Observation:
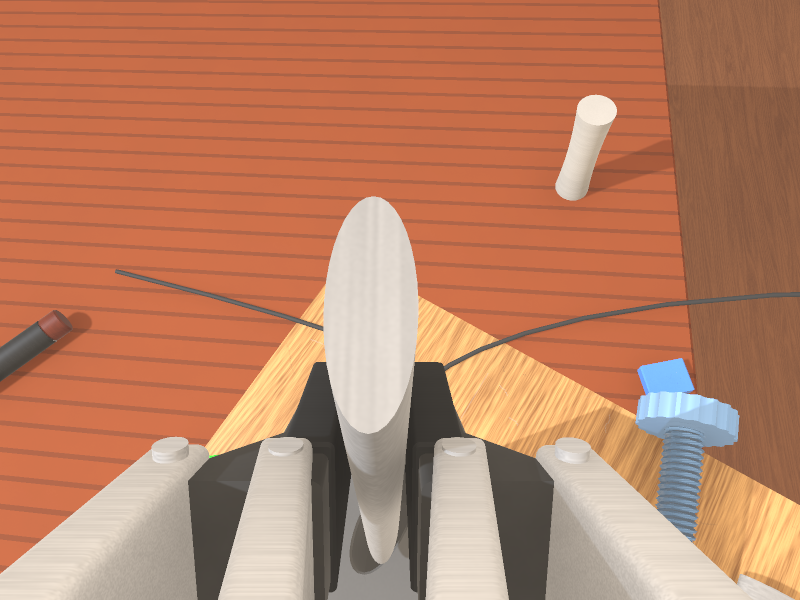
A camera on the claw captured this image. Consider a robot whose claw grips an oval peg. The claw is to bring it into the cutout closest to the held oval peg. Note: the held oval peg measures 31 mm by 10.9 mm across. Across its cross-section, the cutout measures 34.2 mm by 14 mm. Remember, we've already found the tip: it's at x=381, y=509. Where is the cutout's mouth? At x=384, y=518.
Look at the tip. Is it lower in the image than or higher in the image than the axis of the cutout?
Higher
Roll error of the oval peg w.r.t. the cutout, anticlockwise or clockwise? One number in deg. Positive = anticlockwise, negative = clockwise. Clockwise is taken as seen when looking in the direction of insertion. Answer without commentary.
27
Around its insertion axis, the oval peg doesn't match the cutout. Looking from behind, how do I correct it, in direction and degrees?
Clockwise by 27°
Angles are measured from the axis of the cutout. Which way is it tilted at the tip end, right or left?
left
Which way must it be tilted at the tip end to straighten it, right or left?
right
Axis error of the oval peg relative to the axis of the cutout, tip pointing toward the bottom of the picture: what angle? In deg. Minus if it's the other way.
-1
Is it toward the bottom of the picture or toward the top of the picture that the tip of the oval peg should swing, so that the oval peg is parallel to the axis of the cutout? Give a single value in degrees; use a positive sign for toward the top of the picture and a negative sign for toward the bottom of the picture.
-1
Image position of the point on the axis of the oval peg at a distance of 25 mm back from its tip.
x=381, y=492
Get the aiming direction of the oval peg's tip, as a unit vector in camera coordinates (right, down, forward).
[-0.02, 0.49, 0.87]
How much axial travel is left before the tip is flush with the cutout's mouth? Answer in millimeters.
Hard to tell when looking along the axis: about 0 to 18 mm. A look from the side would help.
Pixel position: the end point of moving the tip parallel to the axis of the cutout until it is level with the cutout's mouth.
x=383, y=513
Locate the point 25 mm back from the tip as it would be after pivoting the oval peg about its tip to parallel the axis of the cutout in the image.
x=377, y=491
